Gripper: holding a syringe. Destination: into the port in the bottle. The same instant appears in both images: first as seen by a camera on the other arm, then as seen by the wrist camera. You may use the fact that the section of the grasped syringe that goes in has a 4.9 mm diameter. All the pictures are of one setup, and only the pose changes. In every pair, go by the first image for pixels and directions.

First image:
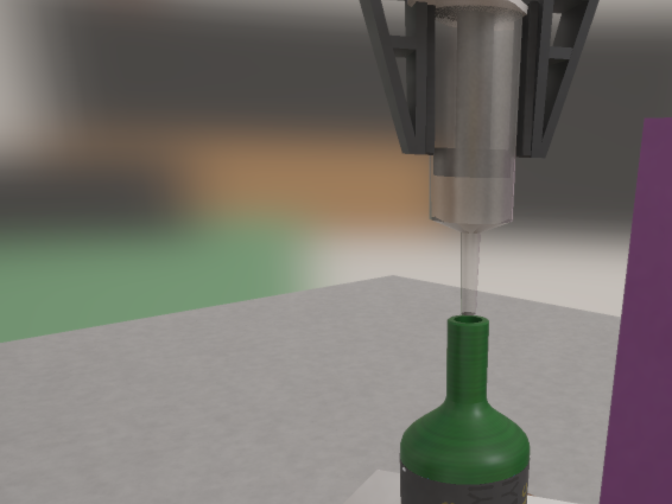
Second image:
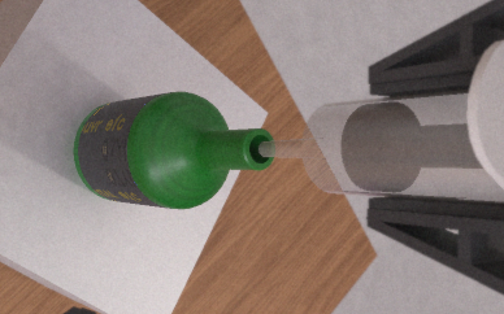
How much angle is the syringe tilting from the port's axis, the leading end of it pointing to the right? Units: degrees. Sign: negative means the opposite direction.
0
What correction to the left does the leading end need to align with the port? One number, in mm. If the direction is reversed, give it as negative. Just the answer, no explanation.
0.0

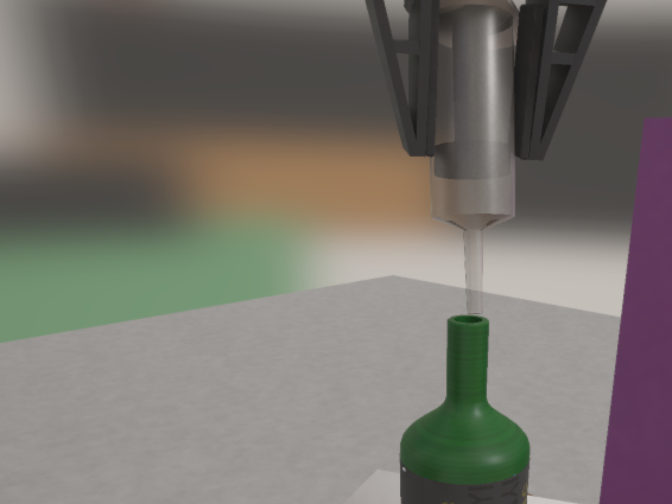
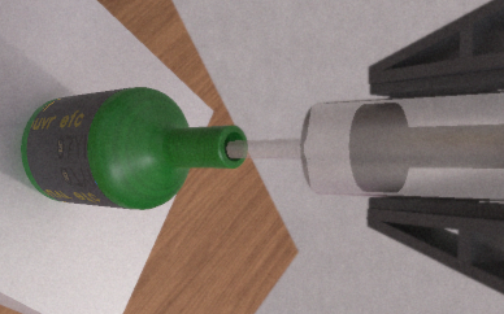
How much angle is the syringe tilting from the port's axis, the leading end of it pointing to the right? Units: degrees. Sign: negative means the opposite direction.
3
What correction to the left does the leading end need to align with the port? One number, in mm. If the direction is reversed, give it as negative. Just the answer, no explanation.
1.6

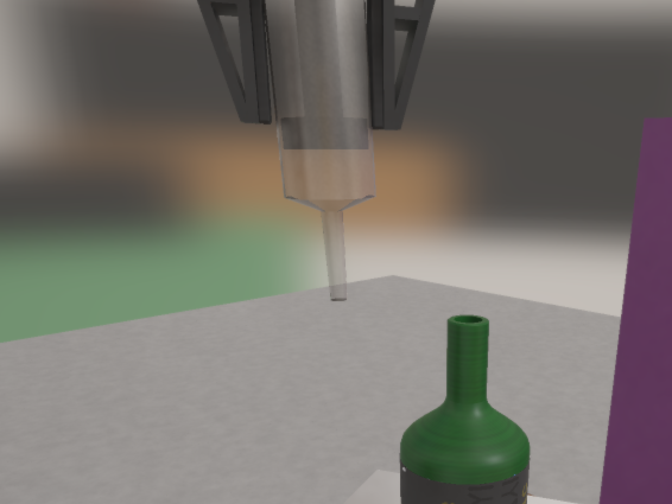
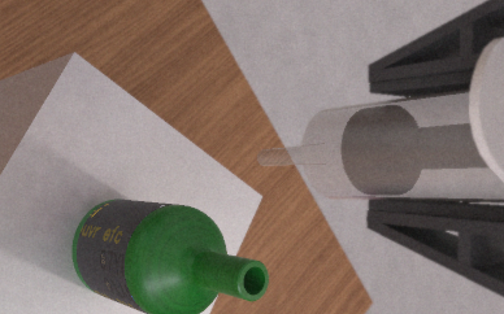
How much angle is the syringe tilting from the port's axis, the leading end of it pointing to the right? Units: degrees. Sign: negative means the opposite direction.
2
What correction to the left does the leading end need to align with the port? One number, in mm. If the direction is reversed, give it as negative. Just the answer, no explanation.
-31.8
